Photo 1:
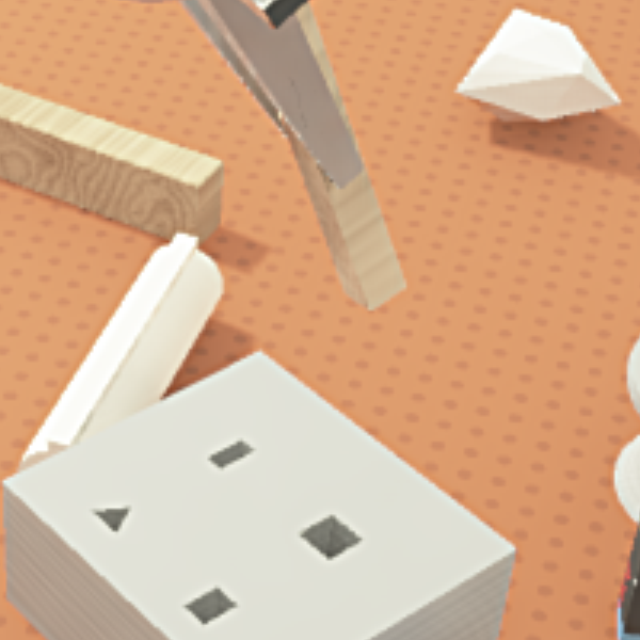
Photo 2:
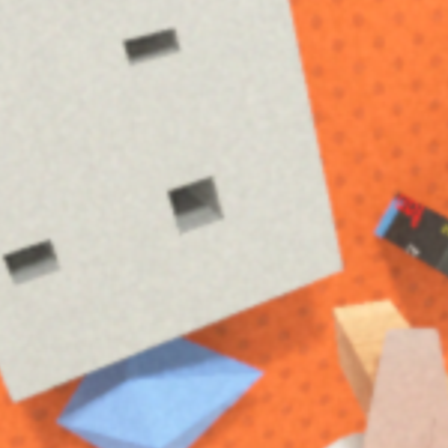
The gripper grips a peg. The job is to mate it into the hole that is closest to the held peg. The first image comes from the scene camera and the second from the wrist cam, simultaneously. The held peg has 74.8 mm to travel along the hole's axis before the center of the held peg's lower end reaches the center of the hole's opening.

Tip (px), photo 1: [375, 291]
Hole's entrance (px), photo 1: [330, 536]
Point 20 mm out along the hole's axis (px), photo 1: [338, 476]
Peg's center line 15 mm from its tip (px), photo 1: [357, 238]
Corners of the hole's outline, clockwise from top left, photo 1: [298, 533], [332, 514], [363, 539], [329, 559]
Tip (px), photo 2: [363, 331]
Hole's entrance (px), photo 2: [196, 205]
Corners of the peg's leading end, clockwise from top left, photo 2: [332, 308], [388, 299], [394, 353], [339, 362]
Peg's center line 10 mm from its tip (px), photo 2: [374, 348]
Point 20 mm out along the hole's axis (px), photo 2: [228, 231]
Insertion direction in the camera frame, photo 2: [-0.53, -0.35, 0.77]
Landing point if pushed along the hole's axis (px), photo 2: [208, 210]
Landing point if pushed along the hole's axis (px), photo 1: [344, 537]
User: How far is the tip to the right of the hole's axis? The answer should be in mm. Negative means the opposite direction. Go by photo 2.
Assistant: 2.8
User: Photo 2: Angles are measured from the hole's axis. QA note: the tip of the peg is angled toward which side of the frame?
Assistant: Right
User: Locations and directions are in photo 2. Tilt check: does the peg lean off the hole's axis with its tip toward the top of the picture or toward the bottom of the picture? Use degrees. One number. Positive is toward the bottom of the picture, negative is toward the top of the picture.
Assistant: 10
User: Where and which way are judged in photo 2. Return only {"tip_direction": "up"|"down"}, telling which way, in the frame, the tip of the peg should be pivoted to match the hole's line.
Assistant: {"tip_direction": "up"}
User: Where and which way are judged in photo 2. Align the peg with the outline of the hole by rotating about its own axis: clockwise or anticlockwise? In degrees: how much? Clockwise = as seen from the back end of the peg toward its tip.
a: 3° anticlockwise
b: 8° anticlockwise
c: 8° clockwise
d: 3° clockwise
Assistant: b
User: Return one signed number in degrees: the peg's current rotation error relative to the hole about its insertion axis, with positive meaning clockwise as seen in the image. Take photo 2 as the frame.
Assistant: 8
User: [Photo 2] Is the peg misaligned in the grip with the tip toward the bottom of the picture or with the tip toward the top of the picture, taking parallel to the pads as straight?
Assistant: Down
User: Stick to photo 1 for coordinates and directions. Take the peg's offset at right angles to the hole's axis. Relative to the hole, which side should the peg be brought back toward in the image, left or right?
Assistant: Left
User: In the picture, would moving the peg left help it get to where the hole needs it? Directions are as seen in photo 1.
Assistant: Yes
